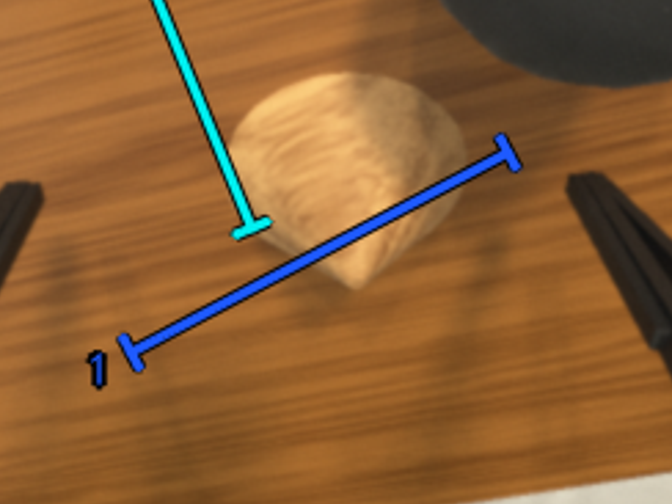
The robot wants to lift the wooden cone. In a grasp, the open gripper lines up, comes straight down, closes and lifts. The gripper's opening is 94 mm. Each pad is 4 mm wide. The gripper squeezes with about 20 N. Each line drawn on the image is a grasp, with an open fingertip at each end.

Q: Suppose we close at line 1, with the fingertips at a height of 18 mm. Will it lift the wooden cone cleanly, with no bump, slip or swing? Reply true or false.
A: false
